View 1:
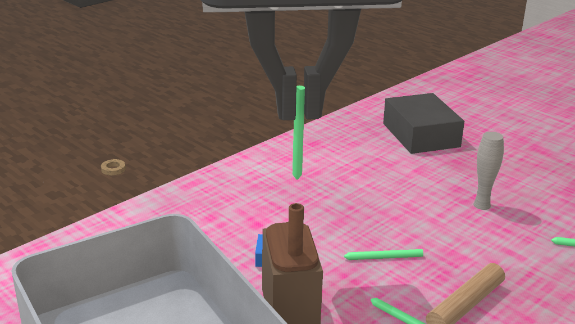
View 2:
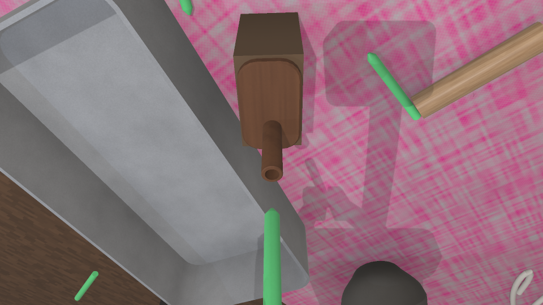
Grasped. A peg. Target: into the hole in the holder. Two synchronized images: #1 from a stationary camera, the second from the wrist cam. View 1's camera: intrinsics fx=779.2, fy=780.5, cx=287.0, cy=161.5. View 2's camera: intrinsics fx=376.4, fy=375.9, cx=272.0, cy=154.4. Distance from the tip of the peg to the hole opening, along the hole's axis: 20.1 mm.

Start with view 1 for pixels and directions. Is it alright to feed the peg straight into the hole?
Yes. It's lined up and straight, so guide it straight in.
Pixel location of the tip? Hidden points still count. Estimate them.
(297, 179)
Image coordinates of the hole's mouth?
(296, 206)
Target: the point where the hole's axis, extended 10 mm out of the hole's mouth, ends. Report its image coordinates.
(296, 193)
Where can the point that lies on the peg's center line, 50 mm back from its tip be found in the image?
(299, 105)
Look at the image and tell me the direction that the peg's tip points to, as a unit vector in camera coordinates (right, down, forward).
[-0.02, 0.87, 0.49]
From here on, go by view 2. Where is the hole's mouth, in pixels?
(272, 174)
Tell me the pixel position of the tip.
(272, 209)
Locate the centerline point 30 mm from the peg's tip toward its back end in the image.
(272, 276)
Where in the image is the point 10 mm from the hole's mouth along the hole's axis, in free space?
(272, 191)
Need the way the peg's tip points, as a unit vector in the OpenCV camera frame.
[0.00, -0.65, 0.76]
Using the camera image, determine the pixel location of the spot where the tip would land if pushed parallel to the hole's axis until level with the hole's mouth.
(272, 174)
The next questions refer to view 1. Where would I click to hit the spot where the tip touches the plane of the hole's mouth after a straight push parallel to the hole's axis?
(296, 206)
